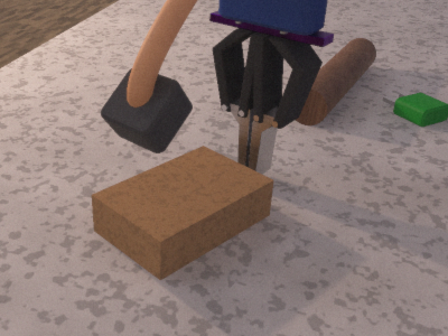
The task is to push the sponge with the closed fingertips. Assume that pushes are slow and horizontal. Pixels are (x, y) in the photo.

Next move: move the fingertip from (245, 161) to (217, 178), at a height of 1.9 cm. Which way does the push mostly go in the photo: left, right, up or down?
left

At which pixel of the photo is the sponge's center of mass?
(184, 205)

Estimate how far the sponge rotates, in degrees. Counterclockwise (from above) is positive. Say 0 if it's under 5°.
0
